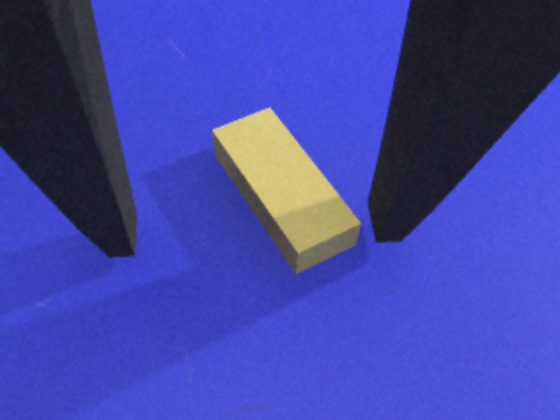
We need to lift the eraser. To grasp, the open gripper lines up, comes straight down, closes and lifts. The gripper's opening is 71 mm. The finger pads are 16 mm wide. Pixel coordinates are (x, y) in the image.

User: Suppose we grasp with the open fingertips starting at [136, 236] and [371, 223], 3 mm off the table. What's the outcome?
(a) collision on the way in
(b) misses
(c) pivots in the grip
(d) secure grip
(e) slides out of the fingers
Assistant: d
